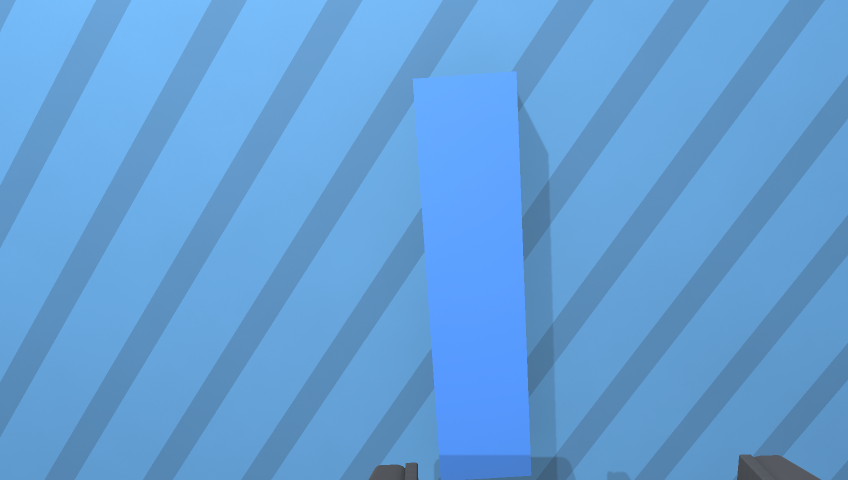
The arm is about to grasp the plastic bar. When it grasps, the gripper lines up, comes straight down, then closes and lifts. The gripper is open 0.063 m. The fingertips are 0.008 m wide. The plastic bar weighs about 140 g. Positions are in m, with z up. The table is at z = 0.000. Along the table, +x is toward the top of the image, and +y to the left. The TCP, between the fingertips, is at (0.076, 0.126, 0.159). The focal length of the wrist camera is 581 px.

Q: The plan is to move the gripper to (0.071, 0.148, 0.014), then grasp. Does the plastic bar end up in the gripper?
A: No.
